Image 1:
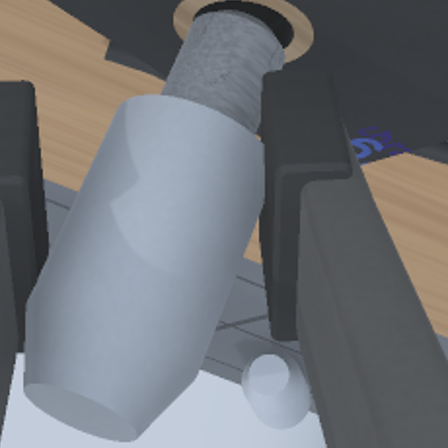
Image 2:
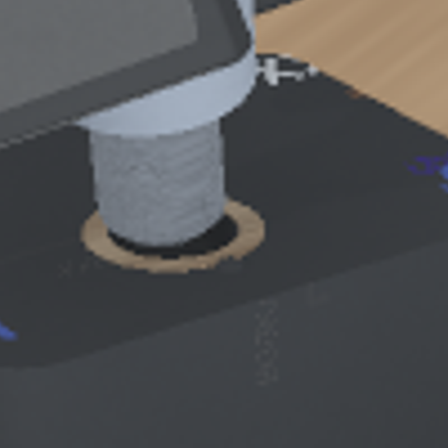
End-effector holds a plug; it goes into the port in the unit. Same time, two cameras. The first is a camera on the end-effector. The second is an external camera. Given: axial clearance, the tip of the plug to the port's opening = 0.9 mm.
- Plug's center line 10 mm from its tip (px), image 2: (153, 116)
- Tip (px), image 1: (242, 31)
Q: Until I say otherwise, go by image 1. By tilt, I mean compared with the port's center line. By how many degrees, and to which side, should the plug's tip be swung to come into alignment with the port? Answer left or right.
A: 12 degrees, left
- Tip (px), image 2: (163, 219)
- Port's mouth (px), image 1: (243, 28)
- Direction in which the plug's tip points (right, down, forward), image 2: [0.03, 0.72, 0.69]
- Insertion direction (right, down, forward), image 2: [0.00, 0.85, 0.53]
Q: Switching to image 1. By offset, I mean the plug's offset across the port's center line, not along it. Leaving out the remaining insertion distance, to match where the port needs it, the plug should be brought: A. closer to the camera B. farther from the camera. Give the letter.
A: B
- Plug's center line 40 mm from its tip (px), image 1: (90, 389)
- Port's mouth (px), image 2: (173, 231)
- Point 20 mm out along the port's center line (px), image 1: (215, 202)
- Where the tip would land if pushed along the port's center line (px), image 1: (244, 24)
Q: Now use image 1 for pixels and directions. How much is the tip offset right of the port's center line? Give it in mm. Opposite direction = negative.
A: 0.0
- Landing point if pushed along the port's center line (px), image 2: (163, 230)
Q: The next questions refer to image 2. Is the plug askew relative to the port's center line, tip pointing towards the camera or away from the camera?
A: Away
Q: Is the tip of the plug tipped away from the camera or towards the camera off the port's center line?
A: Away
